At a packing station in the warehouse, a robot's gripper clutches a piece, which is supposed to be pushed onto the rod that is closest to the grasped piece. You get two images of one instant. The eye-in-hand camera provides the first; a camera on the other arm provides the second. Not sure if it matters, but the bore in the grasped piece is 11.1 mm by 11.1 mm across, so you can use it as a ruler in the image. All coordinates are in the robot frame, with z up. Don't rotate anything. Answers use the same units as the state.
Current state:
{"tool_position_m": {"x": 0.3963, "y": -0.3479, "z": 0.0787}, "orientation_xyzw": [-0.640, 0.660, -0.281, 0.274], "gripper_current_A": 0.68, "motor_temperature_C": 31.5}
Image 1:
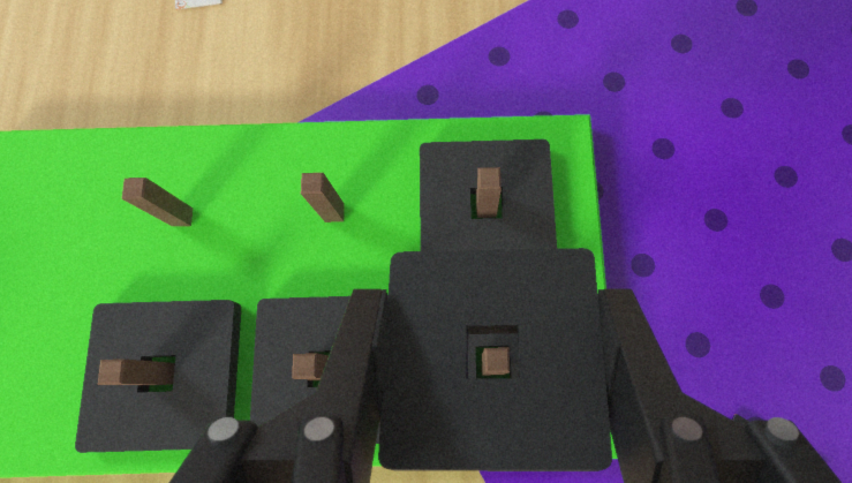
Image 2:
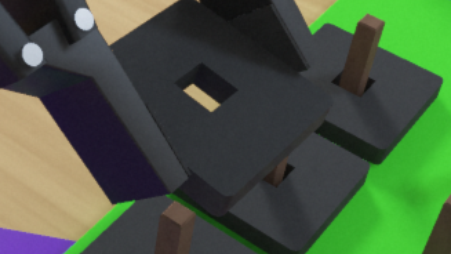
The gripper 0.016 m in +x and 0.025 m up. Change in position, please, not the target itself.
{"x": 0.0160, "y": 0.0000, "z": 0.0250}
